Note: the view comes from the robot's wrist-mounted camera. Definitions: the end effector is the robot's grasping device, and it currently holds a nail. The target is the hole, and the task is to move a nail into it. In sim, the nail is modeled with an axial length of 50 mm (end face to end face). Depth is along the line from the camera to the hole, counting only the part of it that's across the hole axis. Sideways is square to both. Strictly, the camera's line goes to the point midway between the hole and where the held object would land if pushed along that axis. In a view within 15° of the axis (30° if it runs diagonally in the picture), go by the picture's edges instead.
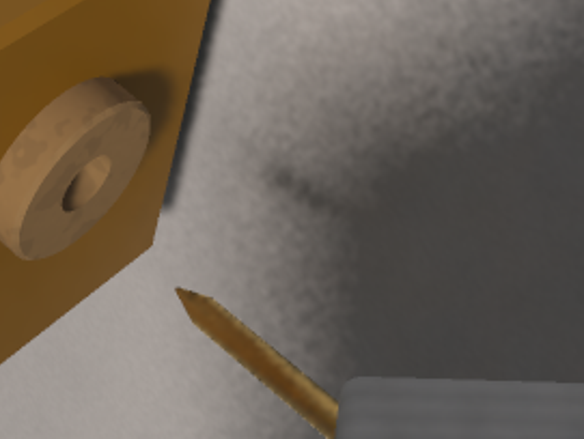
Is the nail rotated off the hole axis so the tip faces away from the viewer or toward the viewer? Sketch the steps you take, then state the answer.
If it were straight, the nail would be seen about 70° from end-on
It's seen about 50° from end-on
Its back end leans 70 - 50 = 20° toward the viewer, so its tip points away from the viewer
=> away

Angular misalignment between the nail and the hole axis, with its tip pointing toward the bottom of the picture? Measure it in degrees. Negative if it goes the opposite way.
+1

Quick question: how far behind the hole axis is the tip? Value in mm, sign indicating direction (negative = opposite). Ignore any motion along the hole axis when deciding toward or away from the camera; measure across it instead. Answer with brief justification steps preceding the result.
Tip at (176, 288), hole at (86, 183)
Gap along the axis ≈ 10.2 mm
Pushed straight in, it lands at (83, 206)
Its miss has a component of 12.0 px away from the viewer
Scale that way ≈ 5.18 px/mm
Offset = 12.0 / 5.18 = 2.3 mm
=> +2.3

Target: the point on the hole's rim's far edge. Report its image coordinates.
(96, 192)
